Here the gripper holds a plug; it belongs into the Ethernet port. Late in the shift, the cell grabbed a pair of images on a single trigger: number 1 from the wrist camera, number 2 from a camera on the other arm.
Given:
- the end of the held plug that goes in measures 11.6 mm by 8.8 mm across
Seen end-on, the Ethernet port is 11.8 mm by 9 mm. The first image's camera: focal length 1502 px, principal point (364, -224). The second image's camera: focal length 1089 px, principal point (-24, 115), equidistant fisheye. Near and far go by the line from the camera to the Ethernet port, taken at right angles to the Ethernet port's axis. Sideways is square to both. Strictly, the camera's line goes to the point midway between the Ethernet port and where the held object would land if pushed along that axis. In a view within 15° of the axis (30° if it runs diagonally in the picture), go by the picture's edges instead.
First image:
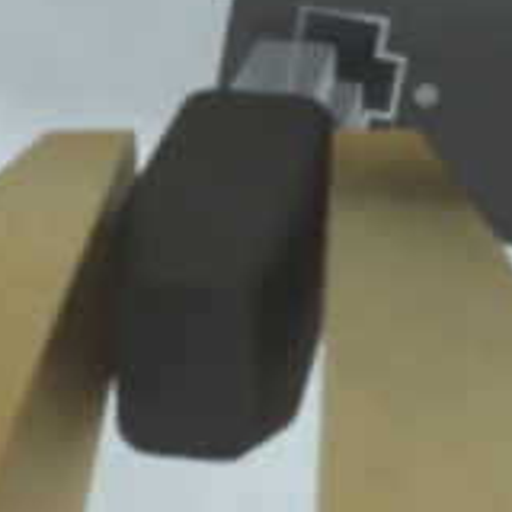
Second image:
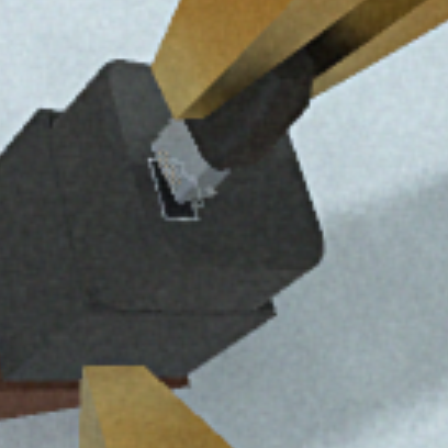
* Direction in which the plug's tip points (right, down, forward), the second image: [-0.28, 0.55, 0.79]
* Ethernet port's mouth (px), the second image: (173, 189)
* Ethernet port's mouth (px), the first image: (332, 77)

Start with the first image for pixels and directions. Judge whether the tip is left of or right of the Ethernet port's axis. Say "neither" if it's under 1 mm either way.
Left

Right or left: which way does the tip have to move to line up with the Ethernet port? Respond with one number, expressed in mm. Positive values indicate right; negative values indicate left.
2.9

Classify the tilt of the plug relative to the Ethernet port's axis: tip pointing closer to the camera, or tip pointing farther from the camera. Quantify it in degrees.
Farther, 1.0°

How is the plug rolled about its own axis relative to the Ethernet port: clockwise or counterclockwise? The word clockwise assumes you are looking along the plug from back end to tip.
Counterclockwise
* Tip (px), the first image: (296, 105)
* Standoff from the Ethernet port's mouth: 5.9 mm
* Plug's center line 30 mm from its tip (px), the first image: (211, 306)

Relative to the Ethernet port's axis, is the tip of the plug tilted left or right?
Right

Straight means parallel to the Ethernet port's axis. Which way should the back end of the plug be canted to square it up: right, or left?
It should be canted right.
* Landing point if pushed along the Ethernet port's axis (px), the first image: (299, 73)
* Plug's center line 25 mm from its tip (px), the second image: (244, 91)
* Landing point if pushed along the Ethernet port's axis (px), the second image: (160, 189)
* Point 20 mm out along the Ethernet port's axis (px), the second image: (237, 130)
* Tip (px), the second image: (178, 172)

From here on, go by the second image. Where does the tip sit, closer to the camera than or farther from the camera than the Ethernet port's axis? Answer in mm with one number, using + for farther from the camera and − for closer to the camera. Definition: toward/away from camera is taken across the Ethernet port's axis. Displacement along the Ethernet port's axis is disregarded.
-2.5

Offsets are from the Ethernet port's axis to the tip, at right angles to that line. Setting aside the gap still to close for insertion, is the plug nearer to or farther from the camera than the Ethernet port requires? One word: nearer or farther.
nearer

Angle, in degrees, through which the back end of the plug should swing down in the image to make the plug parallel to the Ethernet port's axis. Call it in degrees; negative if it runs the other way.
5.1

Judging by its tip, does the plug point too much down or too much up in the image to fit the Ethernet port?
down
